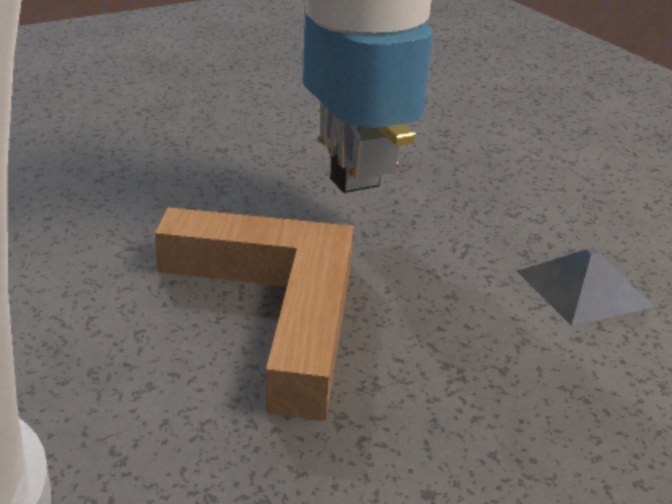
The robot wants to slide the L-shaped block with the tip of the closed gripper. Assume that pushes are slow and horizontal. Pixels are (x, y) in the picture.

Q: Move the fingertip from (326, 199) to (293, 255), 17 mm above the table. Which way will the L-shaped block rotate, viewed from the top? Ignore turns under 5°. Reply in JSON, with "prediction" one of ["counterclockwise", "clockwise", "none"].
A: {"prediction": "none"}
